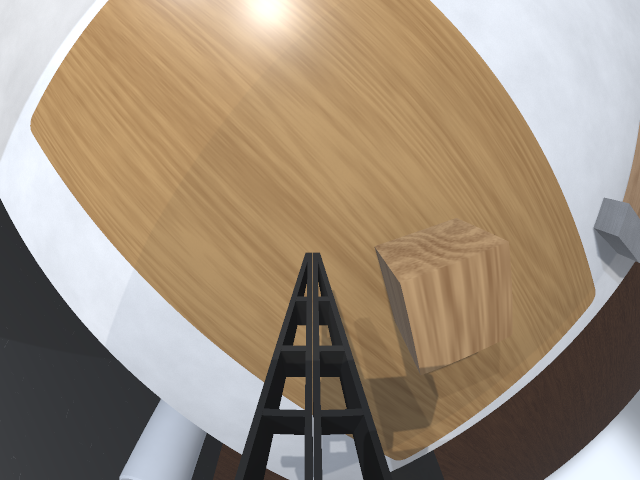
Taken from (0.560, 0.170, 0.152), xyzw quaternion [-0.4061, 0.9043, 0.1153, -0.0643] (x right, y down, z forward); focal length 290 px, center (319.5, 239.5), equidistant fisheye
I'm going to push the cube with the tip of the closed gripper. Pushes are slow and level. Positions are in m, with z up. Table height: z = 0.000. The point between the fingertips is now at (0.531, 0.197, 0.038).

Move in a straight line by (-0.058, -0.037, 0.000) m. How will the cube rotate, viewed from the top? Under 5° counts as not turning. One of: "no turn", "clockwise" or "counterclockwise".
clockwise

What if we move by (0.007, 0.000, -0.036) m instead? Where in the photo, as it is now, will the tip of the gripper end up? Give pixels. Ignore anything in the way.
(303, 229)

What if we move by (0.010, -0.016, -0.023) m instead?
(323, 210)
